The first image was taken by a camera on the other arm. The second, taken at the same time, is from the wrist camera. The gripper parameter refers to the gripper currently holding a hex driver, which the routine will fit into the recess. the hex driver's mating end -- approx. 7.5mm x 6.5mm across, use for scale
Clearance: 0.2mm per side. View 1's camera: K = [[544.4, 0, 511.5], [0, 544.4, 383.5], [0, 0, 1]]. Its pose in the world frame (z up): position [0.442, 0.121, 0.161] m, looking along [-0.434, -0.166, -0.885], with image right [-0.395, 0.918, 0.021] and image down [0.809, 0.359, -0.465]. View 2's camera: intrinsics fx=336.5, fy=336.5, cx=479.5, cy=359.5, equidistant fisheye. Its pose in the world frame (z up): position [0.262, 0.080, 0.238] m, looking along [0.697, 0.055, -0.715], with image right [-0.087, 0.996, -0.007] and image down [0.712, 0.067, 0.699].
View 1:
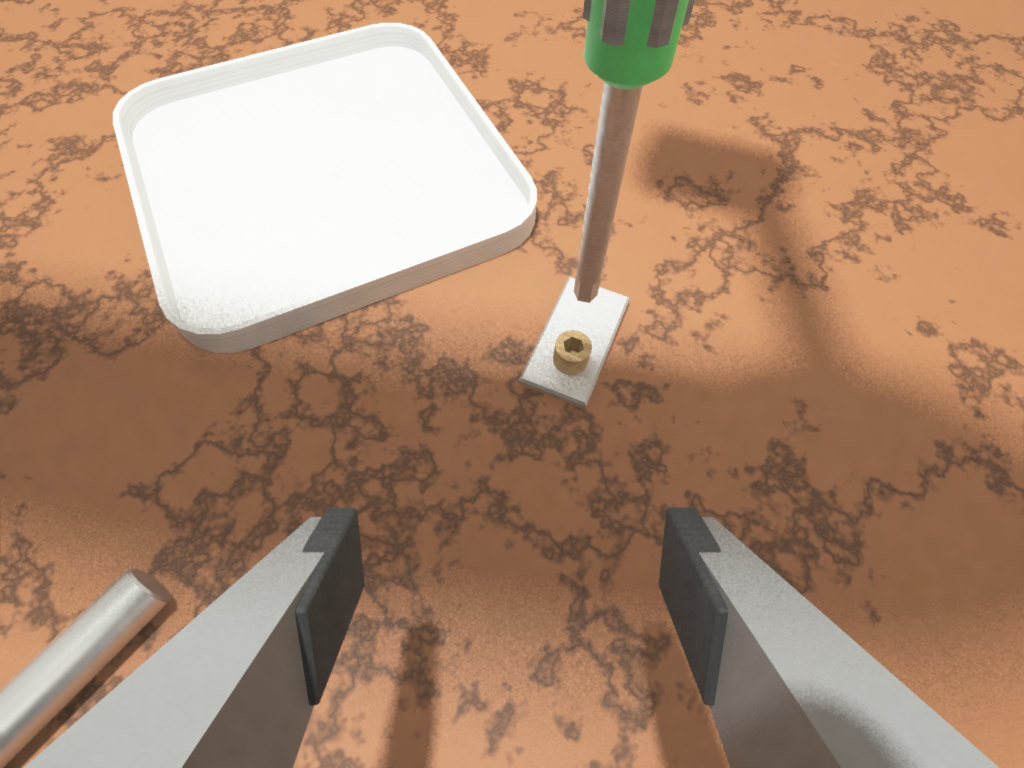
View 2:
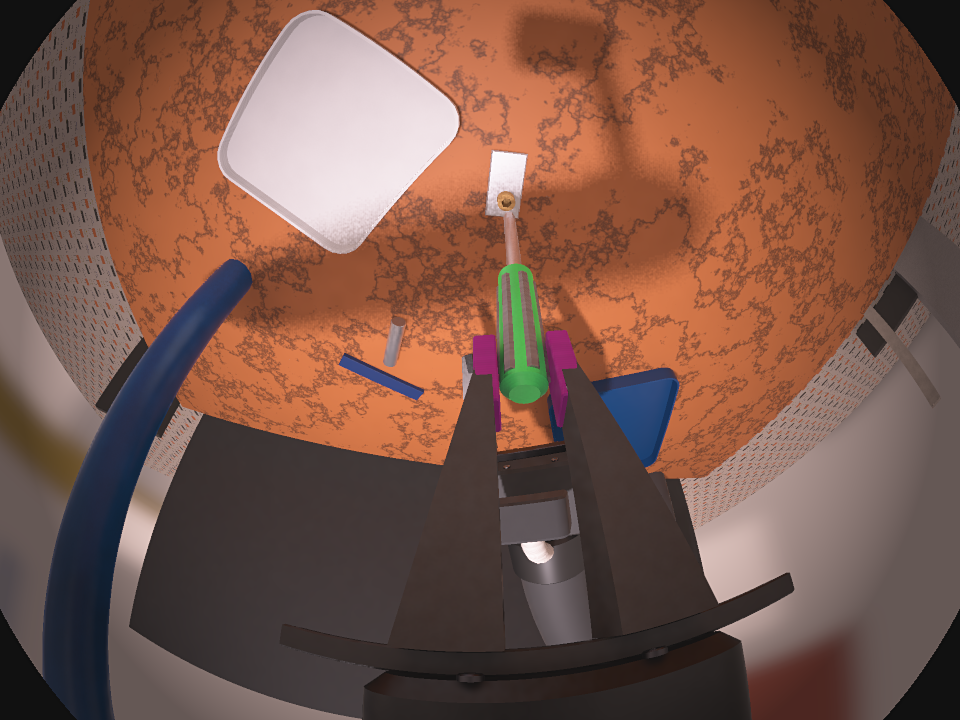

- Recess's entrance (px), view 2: (506, 202)
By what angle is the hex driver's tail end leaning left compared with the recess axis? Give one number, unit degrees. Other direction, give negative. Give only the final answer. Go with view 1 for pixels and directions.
2
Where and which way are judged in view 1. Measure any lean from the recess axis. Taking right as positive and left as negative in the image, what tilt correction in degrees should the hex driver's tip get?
-2°
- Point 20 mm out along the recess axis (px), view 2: (508, 211)
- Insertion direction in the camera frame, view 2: [0.01, -0.70, 0.71]
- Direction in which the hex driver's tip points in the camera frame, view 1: [0.02, 0.43, 0.90]
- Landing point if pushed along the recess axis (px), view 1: (573, 345)
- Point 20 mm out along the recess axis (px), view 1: (581, 313)
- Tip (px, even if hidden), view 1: (585, 294)
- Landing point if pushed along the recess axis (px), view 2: (506, 202)
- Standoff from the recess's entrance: 30.1 mm
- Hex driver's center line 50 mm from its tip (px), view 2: (512, 252)
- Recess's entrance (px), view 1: (573, 345)
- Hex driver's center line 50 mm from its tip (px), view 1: (608, 167)
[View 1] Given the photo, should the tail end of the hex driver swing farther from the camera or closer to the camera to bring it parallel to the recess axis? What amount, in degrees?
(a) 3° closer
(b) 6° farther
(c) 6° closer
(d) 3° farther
d
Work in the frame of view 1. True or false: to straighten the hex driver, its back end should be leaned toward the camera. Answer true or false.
false
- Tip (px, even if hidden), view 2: (509, 216)
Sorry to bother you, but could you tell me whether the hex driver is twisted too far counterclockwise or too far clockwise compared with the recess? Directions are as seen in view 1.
Counterclockwise
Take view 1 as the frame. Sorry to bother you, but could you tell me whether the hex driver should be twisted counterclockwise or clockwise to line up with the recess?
Clockwise
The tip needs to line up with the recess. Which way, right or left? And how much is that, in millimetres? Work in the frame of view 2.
0.0 mm
